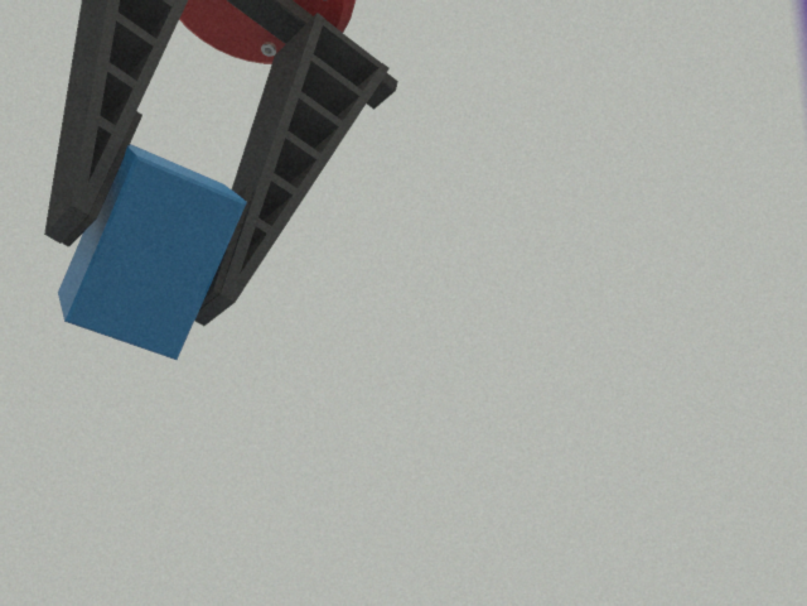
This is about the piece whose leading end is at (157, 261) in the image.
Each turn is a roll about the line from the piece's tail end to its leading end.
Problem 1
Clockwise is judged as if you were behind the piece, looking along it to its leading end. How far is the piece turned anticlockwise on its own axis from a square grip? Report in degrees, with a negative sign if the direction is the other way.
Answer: -10
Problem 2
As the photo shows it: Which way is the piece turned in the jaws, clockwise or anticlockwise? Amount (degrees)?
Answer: Anticlockwise, 10 degrees
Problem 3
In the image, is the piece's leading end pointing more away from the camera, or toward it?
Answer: Toward
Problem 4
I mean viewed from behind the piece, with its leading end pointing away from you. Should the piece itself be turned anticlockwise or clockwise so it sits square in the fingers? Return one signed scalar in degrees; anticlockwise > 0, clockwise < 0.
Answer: 10
